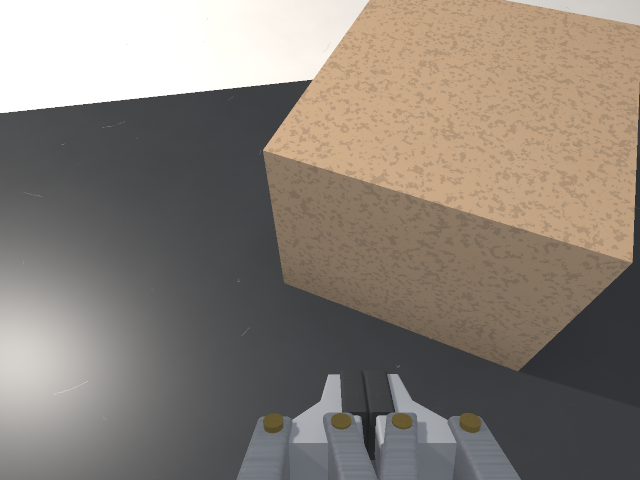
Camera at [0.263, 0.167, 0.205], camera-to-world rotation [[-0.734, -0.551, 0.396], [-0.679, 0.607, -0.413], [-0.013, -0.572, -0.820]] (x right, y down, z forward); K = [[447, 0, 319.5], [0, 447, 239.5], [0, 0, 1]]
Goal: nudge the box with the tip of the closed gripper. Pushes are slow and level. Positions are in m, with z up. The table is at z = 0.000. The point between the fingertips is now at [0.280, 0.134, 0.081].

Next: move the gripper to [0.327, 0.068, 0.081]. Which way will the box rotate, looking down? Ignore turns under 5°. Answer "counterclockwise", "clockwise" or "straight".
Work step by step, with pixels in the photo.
The push goes from [362, 393] to [378, 176].
In the photo, it goes mostly up.
The center of mass is at [448, 164]. Projected to the push's height, it's at [466, 108].
The push's line passes left of the center of mass.
Pushing up, left of the center of mass, turns it clockwise.
Answer: clockwise
